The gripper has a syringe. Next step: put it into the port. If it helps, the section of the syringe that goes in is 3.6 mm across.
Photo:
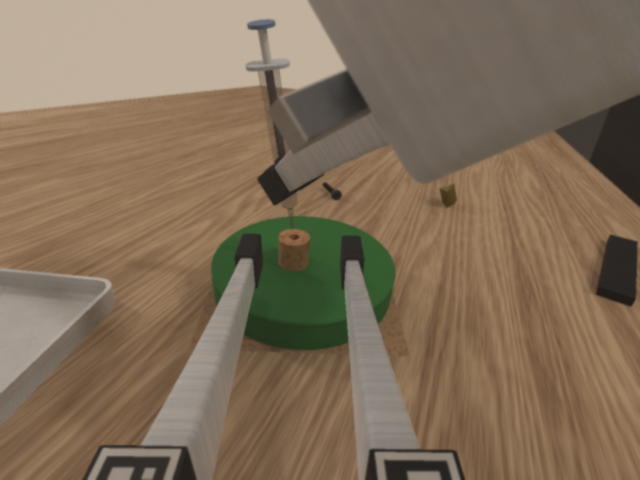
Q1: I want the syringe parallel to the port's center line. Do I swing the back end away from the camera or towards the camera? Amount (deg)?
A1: Away, 8°
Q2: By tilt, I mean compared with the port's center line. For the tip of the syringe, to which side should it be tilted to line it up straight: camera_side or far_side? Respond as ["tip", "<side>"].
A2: ["tip", "camera_side"]
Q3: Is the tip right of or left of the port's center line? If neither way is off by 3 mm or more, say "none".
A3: none
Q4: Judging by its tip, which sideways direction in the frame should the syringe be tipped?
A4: Left
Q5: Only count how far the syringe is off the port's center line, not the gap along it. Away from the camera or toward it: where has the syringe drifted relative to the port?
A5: Toward it
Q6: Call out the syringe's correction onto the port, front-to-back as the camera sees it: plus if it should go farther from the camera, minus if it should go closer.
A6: +3 mm
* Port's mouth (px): (294, 237)
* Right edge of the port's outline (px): (299, 237)
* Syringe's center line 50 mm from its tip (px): (280, 146)
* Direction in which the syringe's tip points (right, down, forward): [0.08, 0.76, 0.65]
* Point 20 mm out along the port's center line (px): (294, 206)
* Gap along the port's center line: 9 mm
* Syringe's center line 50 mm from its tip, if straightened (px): (295, 140)
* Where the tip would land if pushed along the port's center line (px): (292, 239)
